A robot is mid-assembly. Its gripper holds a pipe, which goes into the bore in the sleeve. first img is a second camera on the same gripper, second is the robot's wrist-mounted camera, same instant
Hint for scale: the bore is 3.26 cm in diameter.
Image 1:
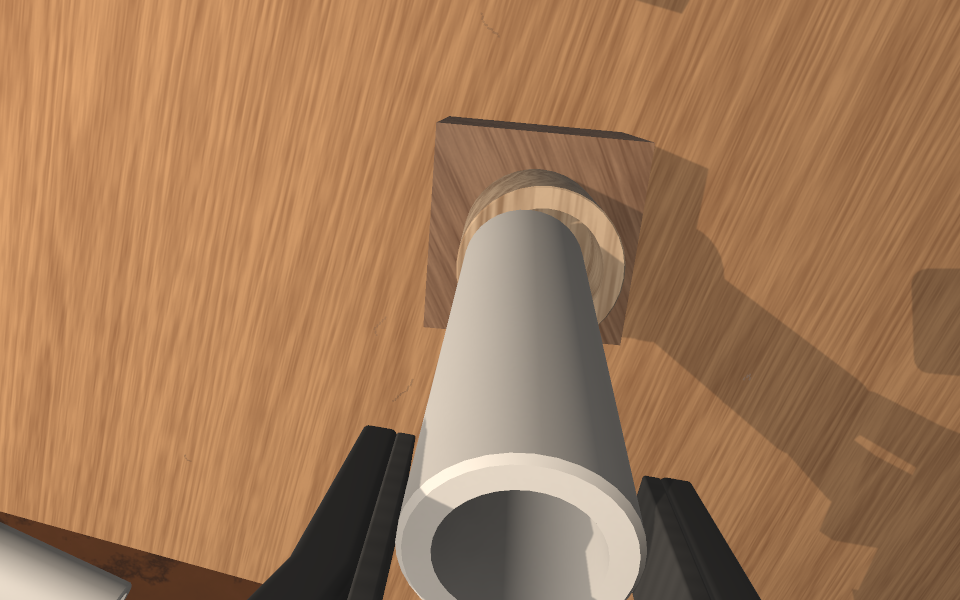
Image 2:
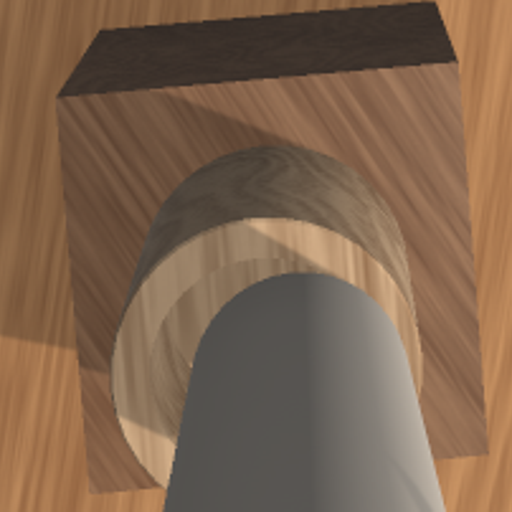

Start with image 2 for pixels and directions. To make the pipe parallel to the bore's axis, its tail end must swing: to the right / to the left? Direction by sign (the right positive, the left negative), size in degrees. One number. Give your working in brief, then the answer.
Tip at (300, 384)
30 mm back along its center line: (302, 462)
If it were straight, that would be at (297, 492)
The difference has a component of 3.3 px to the right
At about 8.36 px/mm, that's 3.3 / 8.36 = 0.4 mm
Its tail end leans asin(0.4 / 30) = 1° that way, so its tip points to the left
Answer: -1
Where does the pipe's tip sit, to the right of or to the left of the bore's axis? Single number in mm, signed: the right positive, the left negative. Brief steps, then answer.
Tip at (300, 384), bore at (266, 373)
Gap along the axis ≈ 2.0 mm
Pushed straight in, it lands at (300, 377)
Its miss has a component of 34.2 px to the right
Scale that way ≈ 7.16 px/mm
Offset = 34.2 / 7.16 = 4.8 mm
Answer: +4.8
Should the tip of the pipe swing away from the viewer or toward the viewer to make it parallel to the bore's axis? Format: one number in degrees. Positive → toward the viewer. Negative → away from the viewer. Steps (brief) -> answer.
If it were straight, the pipe would be seen about 24° from end-on
It's seen about 17° from end-on
Its tail end leans 24 - 17 = 7° toward the viewer, so its tip points away from the viewer
Answer: +7
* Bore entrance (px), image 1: (540, 271)
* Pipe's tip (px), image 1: (523, 267)
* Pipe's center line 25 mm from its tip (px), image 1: (522, 310)
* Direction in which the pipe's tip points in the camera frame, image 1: [0.07, -0.42, 0.90]
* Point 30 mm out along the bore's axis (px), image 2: (257, 479)
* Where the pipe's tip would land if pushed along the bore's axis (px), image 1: (523, 265)
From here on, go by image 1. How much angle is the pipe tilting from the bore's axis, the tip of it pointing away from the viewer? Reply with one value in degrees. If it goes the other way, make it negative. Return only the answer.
-6
